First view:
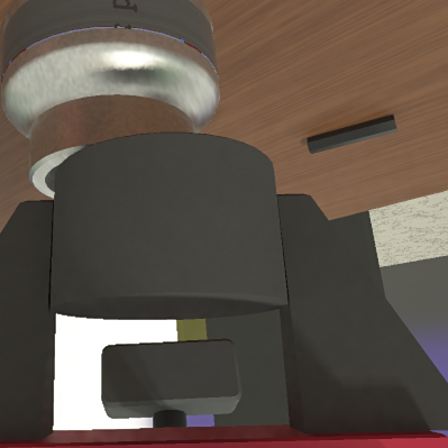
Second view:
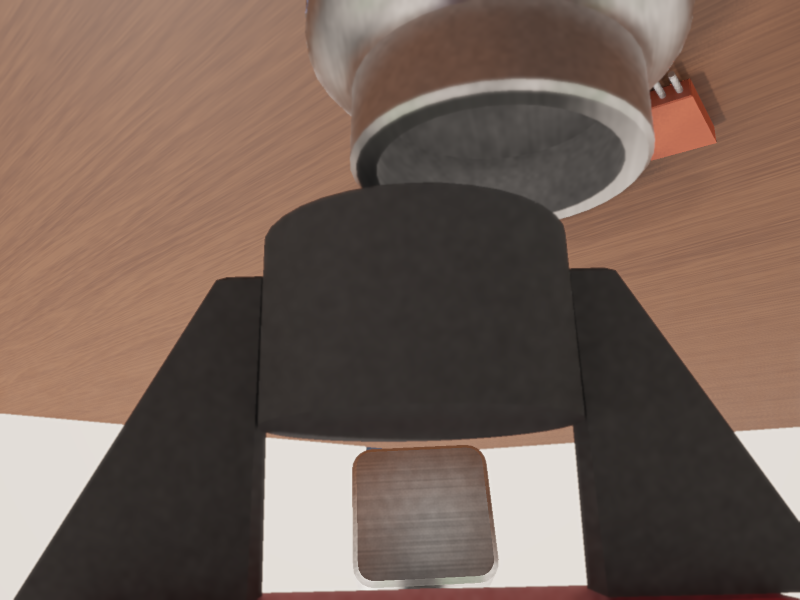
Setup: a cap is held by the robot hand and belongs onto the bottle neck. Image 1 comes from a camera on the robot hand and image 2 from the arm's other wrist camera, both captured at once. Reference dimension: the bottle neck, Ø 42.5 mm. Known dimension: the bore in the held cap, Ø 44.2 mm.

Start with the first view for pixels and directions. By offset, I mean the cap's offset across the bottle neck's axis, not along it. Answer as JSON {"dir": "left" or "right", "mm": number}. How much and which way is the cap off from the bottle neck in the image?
{"dir": "right", "mm": 12}
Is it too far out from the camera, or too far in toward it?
Too far in toward the camera, 15 mm.
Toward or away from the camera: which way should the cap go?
Away from the camera
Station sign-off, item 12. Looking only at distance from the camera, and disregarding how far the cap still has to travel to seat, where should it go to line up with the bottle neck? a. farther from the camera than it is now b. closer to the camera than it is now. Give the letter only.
a
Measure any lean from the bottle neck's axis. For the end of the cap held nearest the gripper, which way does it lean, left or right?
left
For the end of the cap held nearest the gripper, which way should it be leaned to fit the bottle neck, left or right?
right
